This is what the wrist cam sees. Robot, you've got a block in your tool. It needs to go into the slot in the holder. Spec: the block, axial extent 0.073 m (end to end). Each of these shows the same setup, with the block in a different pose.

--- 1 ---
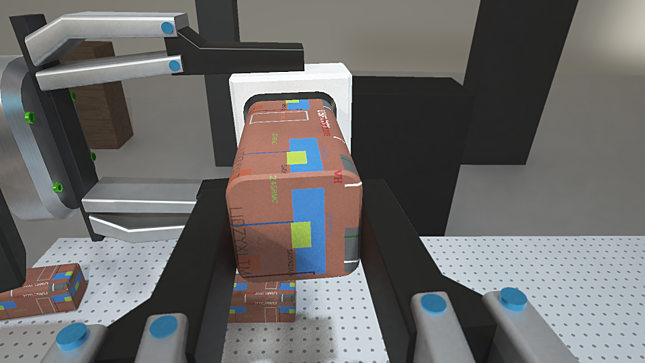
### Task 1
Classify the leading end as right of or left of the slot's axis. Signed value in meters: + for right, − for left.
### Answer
0.0000

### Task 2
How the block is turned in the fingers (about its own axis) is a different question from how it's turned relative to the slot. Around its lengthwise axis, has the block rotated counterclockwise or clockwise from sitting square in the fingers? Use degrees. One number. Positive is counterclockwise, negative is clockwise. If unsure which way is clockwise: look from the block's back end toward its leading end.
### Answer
0

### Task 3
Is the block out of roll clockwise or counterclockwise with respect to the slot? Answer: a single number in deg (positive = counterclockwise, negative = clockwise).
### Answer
0

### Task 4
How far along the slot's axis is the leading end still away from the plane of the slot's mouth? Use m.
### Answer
0.0028 m

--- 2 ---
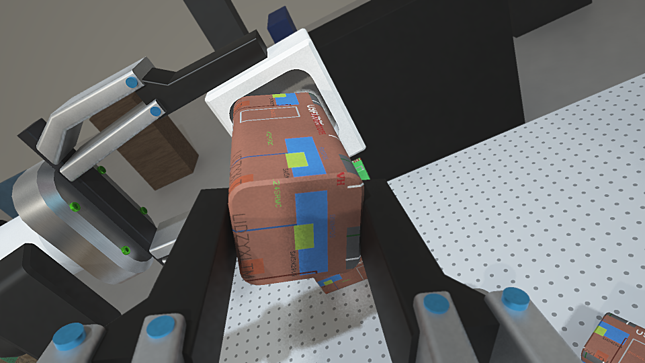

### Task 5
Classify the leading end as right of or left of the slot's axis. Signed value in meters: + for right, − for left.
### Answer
-0.0036

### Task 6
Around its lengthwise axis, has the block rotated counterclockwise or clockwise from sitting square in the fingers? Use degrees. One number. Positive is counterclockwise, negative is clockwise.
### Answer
0

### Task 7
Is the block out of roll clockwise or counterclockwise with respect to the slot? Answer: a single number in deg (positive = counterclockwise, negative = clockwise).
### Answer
-27

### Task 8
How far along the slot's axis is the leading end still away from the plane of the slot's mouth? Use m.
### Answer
0.0069 m
